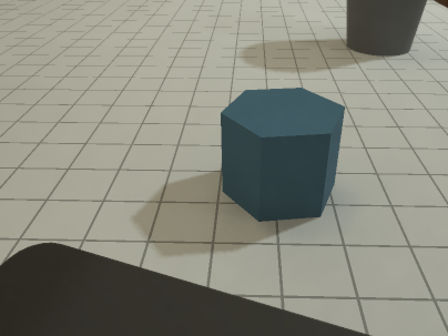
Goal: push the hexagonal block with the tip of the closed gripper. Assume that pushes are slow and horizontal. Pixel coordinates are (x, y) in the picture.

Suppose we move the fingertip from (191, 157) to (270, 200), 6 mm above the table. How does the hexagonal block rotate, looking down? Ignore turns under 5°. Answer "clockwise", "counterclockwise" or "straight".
counterclockwise
